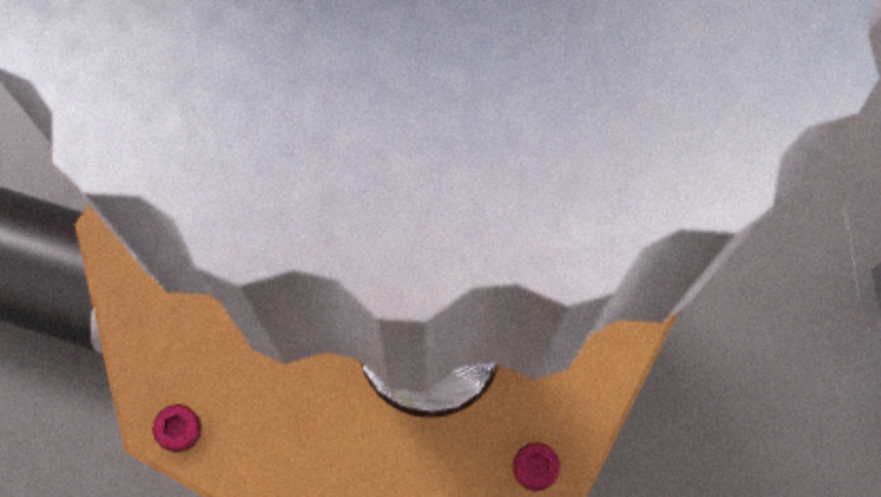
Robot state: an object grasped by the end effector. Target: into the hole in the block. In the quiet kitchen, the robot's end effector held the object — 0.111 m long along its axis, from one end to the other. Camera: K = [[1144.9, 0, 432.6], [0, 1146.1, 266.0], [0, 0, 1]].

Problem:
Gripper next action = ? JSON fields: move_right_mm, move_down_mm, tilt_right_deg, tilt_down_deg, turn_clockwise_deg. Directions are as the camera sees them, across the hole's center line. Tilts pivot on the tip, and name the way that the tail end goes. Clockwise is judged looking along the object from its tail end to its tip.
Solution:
{"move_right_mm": 0.0, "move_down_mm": 0.0, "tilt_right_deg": 0, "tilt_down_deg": 0, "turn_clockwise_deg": 0}
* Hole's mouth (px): (430, 346)
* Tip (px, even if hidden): (430, 344)
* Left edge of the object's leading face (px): (366, 344)
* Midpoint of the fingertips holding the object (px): (433, 158)
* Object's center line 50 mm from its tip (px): (431, 235)
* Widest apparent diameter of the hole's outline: 142 px
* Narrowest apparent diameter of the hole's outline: 139 px
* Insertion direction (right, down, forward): [0.00, 0.28, 0.96]
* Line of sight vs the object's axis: 13 degrees
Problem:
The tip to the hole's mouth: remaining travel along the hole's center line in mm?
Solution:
Unclear from nearly end-on: roughly 0 to 8 mm. A side view would settle it.
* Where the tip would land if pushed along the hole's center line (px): (430, 346)
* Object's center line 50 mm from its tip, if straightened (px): (429, 238)
